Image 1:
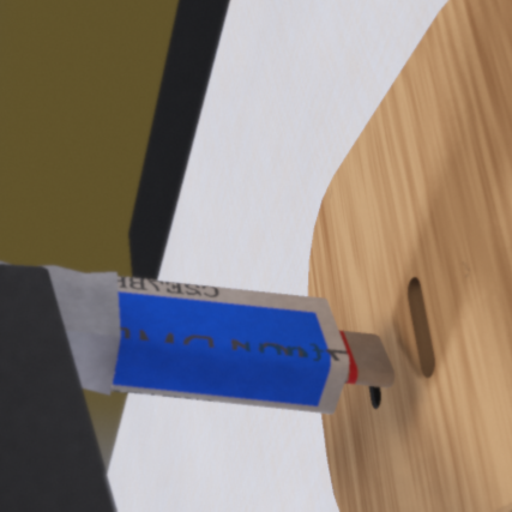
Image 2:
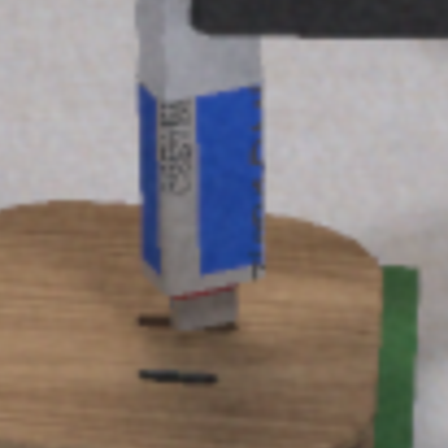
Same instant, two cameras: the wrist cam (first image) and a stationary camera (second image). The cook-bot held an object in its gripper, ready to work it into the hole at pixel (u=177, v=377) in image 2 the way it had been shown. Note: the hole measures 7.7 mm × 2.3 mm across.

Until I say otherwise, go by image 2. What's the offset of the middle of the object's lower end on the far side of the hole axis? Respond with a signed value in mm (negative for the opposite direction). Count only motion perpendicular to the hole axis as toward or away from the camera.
+8.4
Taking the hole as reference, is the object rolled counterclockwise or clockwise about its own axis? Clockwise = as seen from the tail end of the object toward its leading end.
counterclockwise
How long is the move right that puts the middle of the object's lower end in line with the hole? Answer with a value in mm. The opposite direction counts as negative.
-2.5
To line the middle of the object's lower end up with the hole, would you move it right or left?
left
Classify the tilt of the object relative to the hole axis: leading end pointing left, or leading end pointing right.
right
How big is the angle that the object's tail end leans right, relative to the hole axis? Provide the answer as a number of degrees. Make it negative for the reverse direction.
-3
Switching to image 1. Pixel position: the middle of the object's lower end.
[383, 360]
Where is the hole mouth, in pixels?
[372, 372]
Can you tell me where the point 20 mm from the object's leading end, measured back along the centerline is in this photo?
[191, 340]
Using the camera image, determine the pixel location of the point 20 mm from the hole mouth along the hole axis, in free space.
[195, 362]
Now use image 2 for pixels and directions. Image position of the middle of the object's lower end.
[204, 322]
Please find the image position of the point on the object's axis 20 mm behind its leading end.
[201, 151]
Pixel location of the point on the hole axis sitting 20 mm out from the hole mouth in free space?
[184, 203]
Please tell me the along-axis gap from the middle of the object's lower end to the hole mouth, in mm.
2.4
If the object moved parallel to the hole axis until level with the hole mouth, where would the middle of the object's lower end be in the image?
[204, 342]
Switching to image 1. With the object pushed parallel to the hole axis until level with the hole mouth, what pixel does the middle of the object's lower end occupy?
[406, 361]
